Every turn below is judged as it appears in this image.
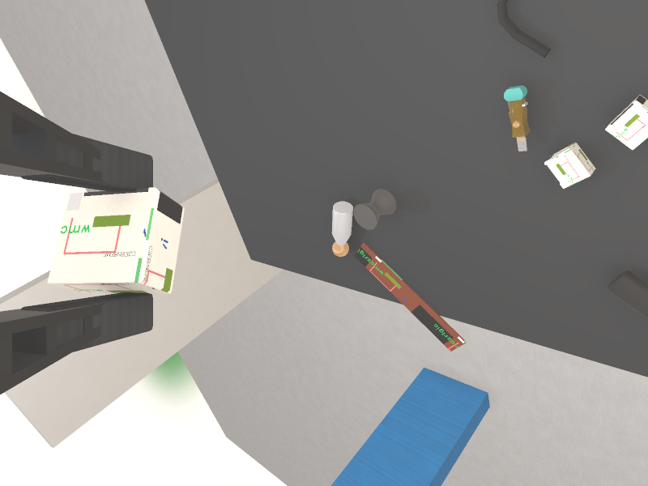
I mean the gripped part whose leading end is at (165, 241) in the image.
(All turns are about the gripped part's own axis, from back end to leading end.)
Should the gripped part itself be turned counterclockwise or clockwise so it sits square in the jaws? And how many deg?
counterclockwise, 18°
